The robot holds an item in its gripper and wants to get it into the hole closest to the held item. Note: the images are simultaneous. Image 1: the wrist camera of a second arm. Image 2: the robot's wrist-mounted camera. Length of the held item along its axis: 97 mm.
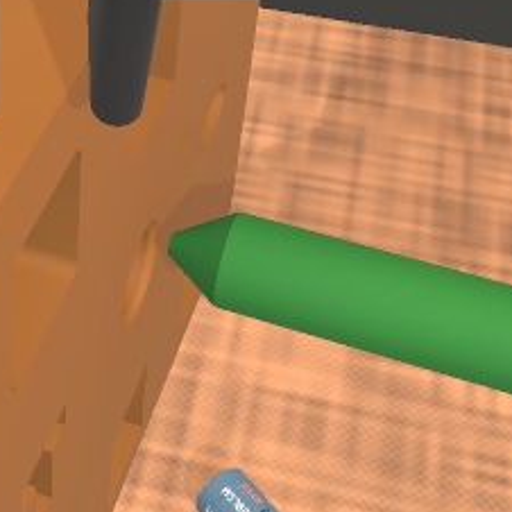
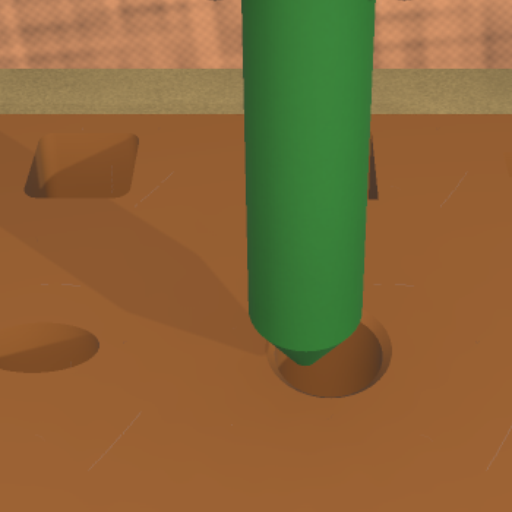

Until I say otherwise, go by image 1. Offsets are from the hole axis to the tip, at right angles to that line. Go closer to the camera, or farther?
Farther.
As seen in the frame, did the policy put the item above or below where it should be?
Above
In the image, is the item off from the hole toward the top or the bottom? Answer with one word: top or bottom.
top
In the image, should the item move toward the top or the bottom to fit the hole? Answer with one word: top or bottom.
bottom
